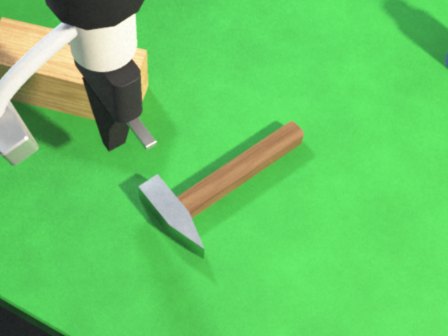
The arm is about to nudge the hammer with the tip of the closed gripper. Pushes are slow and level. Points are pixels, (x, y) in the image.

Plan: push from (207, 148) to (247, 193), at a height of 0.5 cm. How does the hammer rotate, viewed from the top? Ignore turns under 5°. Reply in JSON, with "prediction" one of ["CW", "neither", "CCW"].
{"prediction": "CW"}
